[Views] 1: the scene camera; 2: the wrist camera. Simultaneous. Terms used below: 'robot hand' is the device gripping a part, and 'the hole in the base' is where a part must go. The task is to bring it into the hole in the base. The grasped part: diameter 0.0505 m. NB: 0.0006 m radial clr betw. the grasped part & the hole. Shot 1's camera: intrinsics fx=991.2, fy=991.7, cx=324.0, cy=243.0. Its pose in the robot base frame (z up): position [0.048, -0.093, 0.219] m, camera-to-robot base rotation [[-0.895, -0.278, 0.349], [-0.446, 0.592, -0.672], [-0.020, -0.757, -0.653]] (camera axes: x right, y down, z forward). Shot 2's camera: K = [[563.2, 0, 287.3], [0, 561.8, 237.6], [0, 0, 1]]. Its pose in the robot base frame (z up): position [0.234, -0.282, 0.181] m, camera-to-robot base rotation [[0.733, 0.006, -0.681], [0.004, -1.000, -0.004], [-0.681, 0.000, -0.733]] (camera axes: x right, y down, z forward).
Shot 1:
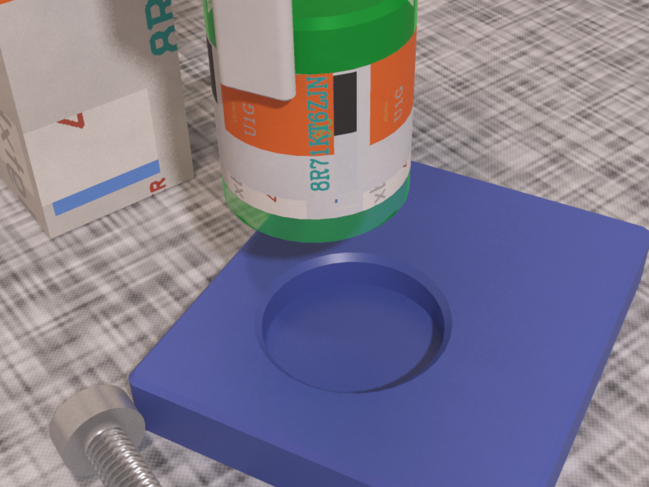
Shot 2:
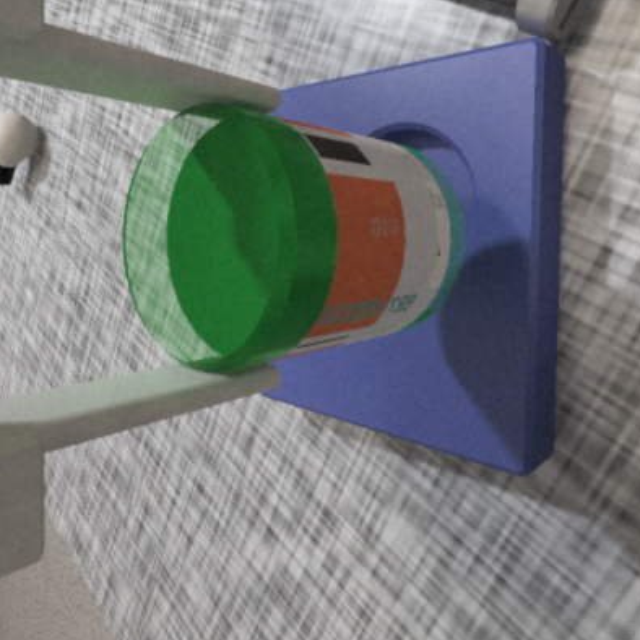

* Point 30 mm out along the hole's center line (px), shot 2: [341, 202]
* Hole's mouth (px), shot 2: [396, 206]

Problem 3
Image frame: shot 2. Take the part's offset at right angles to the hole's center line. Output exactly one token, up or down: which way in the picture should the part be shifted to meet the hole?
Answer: up

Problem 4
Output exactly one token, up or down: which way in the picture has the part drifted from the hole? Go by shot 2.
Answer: down
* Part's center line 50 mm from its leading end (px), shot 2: [241, 238]
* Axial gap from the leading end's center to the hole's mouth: 33.9 mm

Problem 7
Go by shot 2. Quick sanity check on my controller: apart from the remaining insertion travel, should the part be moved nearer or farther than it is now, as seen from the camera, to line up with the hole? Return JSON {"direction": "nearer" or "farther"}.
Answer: {"direction": "farther"}

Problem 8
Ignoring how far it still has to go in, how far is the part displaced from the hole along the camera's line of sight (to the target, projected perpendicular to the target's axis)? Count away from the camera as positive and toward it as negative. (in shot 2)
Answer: -16.3 mm
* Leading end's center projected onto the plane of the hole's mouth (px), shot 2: [440, 238]

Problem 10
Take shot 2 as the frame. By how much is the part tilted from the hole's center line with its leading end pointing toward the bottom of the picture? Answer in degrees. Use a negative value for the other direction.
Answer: 0
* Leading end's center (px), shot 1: [316, 187]
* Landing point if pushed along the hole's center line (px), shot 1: [319, 278]
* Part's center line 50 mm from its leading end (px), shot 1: [311, 21]
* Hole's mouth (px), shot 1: [352, 317]

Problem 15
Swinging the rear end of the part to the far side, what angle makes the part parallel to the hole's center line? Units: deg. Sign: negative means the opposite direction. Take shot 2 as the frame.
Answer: 0
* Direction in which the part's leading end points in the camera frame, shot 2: [0.68, 0.00, 0.73]
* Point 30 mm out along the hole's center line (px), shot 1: [352, 236]
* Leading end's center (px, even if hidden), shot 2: [379, 238]
